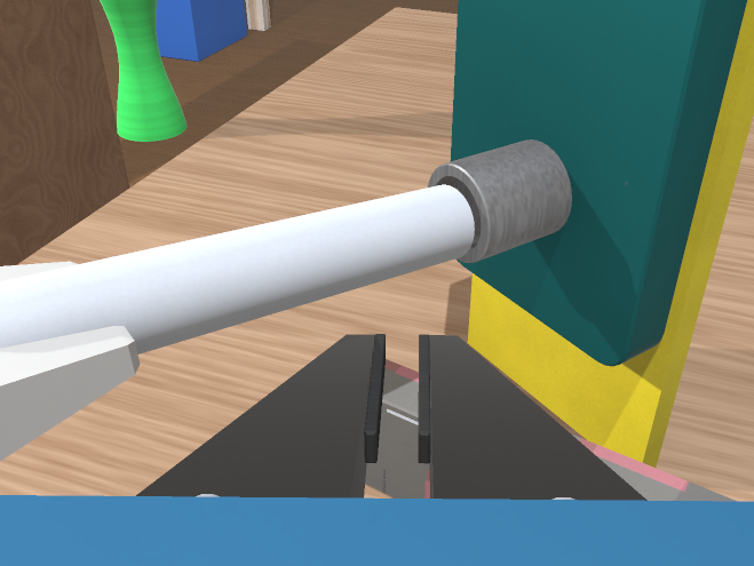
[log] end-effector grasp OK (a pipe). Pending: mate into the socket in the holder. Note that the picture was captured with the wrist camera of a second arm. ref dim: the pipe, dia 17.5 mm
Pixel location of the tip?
x=448, y=222
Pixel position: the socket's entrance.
x=456, y=214
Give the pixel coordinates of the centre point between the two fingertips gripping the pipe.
x=108, y=311
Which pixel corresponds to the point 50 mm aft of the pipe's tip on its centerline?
x=260, y=270
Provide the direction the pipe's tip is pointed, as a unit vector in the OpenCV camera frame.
[0.75, -0.26, 0.61]
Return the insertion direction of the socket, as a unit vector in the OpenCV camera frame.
[0.81, -0.32, 0.49]
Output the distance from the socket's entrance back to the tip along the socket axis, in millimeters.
3.1 mm
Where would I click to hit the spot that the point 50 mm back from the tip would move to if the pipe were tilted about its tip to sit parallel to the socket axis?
x=252, y=287
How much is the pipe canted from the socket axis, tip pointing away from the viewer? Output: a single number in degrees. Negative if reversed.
+7.7
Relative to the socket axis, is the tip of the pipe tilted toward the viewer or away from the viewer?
Away
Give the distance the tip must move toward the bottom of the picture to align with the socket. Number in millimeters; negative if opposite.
-1.1
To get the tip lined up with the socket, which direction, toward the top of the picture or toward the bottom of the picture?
Up
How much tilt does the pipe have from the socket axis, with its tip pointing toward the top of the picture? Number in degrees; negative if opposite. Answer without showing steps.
-3.0
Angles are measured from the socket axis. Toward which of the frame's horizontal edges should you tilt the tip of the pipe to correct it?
Toward the top edge
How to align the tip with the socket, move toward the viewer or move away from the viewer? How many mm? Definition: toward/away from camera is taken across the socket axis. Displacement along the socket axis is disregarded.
Away, 0.4 mm
